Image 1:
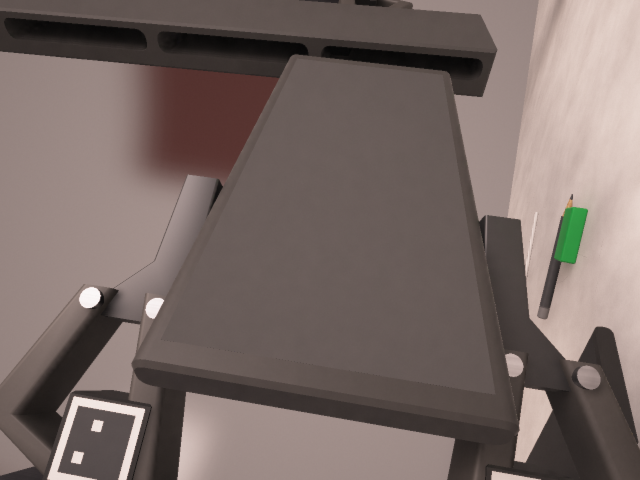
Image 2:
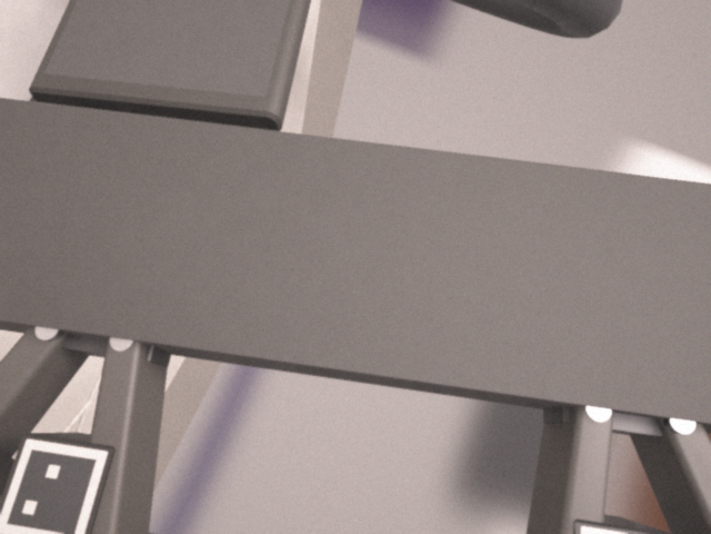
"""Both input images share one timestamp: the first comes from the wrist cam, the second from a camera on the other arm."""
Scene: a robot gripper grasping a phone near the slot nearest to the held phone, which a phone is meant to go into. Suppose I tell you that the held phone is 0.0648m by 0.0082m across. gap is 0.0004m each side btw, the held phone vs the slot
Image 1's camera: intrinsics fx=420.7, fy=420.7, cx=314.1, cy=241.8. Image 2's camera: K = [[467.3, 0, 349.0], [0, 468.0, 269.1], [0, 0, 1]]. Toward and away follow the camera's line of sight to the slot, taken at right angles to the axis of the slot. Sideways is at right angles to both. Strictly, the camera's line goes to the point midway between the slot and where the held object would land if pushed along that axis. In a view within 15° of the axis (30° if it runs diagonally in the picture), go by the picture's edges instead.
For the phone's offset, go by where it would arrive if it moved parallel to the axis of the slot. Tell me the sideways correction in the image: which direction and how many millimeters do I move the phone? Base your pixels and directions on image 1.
Right, 12.4 mm
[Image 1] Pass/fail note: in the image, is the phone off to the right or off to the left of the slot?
Off to the left
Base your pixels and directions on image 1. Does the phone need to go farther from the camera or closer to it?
Closer to the camera, by 1.2 mm.
